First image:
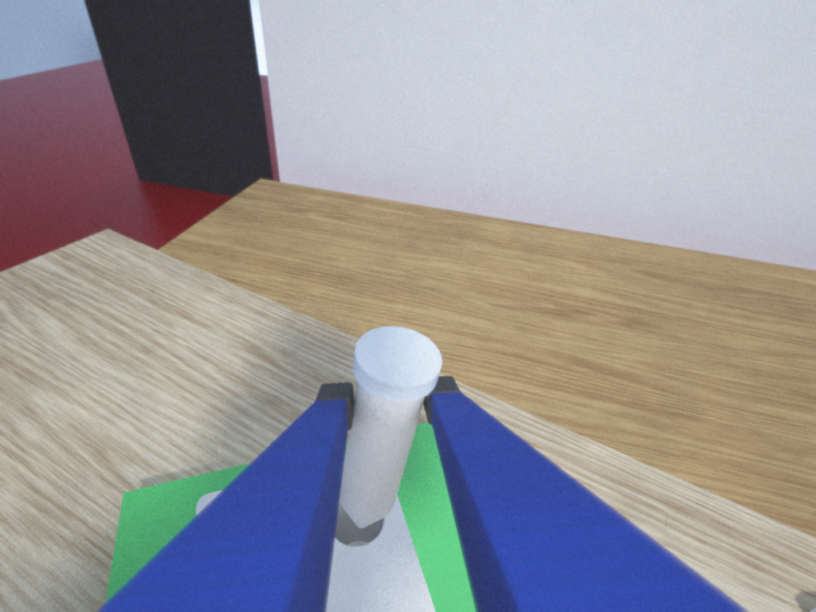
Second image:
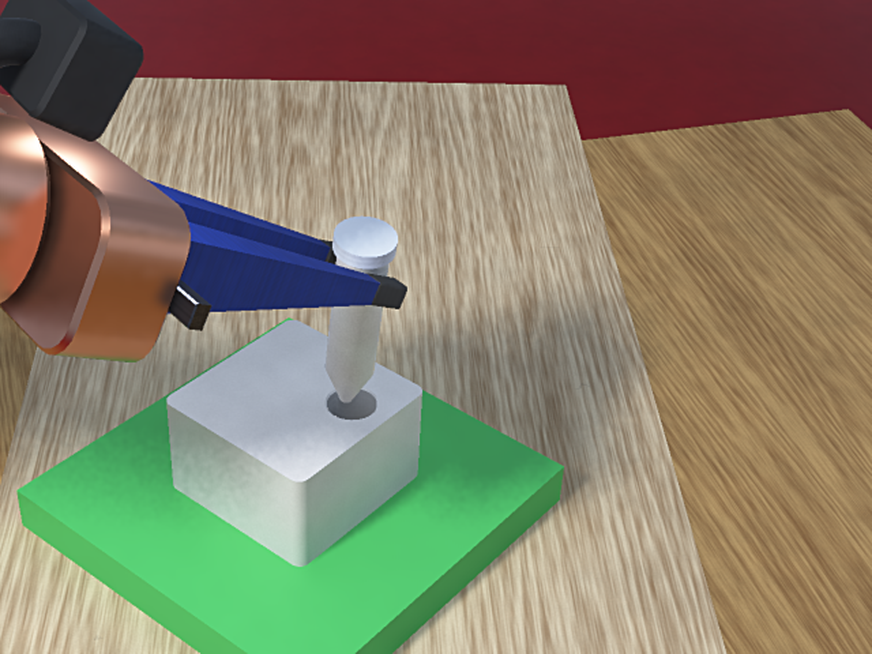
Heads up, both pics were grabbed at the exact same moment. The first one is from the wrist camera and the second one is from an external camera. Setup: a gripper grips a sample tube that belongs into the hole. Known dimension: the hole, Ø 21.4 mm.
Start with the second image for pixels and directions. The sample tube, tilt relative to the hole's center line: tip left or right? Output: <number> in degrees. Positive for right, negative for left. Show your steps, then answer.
Tip at (346, 398)
50 mm back along its center line: (356, 310)
If it were straight, that would be at (347, 301)
The difference has a component of 9.5 px right
At about 2.52 px/mm, that's 9.5 / 2.52 = 3.8 mm
Its top leans asin(3.8 / 50) = 4° that way, so its tip points left
Answer: -4
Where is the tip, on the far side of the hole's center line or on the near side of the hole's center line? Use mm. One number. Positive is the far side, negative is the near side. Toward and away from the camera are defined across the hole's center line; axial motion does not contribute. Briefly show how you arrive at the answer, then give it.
The second image: tip at (346, 398), hole at (351, 402)
The first image: tip at (361, 521), hole at (356, 518)
Let g be the gap along the axis, d the offset away from the second image's camera, and s the offset to the right in the second image
s ≈ -2.5 mm
In the second image it looks 1.7 mm out along the axis: 0.77 g + 0.64 d = 1.7
In the first image it looks 1.8 mm across the axis (right is positive): -0.79 d + 0.62 s = 1.8
Solving: g = 5.7 mm, d = -4.2 mm
Answer: -4.2
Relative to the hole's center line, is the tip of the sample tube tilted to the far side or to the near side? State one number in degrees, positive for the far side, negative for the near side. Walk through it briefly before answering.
If it were straight, the sample tube would be seen about 51° from end-on
It's seen about 45° from end-on
Its top leans 51 - 45 = 6° to the near side, so its tip points to the far side
Answer: 6
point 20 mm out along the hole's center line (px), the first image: (355, 490)
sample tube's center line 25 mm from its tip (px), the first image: (370, 484)
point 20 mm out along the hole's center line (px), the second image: (352, 365)
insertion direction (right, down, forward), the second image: [-0.05, 0.80, 0.59]
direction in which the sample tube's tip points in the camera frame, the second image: [-0.13, 0.73, 0.67]
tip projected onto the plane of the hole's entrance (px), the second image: (345, 408)
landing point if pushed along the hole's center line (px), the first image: (361, 529)
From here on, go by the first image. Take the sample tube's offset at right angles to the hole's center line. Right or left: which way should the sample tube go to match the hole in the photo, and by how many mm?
Left, 1.8 mm
